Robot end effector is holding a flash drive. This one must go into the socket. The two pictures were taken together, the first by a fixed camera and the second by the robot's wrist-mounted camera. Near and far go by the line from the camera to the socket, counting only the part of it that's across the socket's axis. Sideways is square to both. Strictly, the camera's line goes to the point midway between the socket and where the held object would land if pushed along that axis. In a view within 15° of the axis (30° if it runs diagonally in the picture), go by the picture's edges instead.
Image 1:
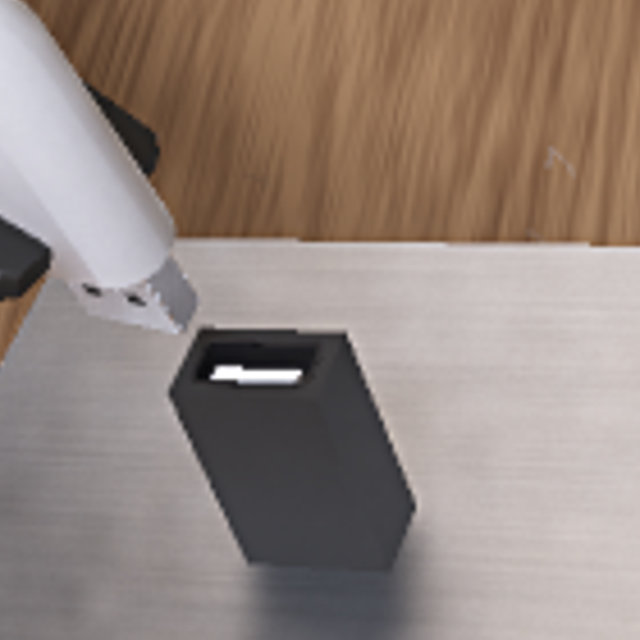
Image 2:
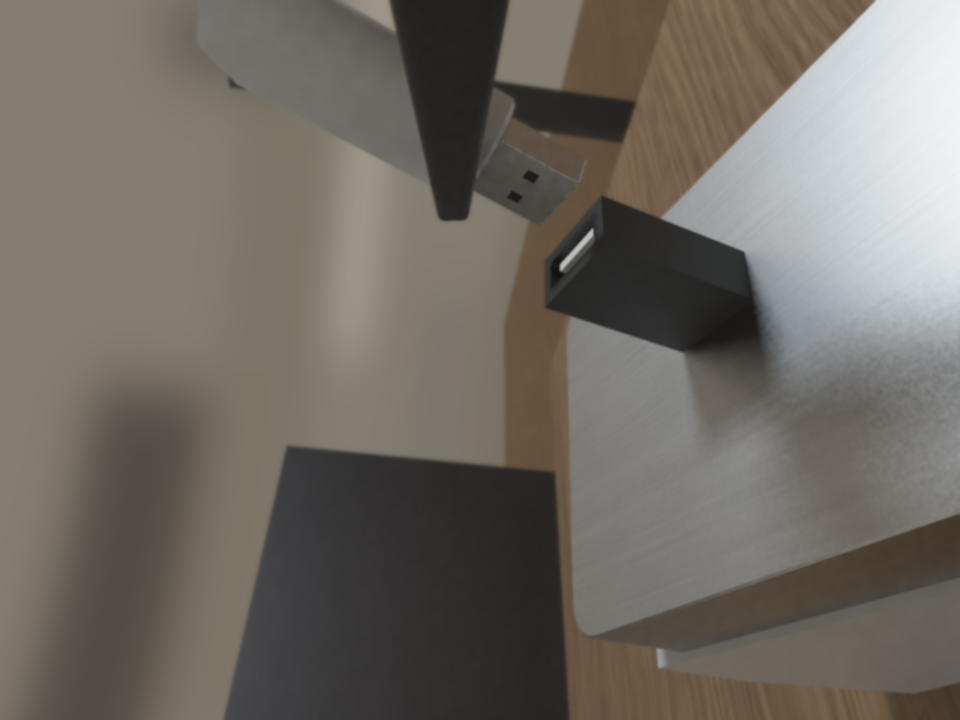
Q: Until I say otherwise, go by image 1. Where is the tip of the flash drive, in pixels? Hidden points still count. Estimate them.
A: [145, 307]

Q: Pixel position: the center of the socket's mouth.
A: [256, 362]

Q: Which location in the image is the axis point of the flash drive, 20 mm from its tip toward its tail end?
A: [66, 196]

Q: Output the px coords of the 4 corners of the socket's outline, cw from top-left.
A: [210, 342], [320, 346], [304, 383], [192, 379]

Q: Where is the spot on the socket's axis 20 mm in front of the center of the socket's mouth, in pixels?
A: [195, 222]

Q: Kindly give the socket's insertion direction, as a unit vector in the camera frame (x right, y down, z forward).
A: [0.25, 0.72, 0.64]

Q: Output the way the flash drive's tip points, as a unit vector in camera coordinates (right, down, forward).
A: [0.29, 0.56, 0.77]

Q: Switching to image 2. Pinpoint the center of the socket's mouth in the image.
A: [571, 253]

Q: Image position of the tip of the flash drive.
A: [562, 194]

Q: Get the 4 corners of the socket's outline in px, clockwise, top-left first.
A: [593, 214], [595, 241], [551, 289], [550, 263]

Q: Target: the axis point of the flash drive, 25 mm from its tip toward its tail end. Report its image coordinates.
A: [400, 105]

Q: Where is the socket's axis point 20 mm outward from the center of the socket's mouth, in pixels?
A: [452, 210]

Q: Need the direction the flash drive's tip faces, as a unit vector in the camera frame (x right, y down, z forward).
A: [0.88, 0.42, 0.21]

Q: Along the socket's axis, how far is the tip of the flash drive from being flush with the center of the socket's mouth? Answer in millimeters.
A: 8 mm

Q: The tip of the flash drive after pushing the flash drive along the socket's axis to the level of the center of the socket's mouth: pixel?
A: [609, 212]

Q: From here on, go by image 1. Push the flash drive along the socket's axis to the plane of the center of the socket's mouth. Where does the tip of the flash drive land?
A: [169, 359]

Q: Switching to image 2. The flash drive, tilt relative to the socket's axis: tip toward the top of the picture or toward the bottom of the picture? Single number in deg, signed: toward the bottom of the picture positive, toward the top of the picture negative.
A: 7.5

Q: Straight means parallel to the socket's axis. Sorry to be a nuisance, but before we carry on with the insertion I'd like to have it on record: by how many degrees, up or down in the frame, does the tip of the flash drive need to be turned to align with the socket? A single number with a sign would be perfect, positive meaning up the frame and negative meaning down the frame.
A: +7.5°

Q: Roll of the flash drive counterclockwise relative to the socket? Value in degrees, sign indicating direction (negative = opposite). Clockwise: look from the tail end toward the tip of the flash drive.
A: -10.5

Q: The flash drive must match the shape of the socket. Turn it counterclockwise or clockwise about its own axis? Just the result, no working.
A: Counterclockwise

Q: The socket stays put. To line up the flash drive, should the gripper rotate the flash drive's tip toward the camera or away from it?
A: Rotate the tip 9.2° away from the camera.

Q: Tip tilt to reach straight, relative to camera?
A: 9.2° away from the camera.

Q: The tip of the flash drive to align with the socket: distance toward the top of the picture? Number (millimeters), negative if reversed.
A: -7

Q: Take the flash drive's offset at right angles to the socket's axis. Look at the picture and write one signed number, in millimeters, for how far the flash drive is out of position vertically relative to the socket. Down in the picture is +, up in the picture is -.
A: -7 mm

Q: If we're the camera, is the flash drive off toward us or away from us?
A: toward us

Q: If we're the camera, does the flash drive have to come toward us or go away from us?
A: away from us
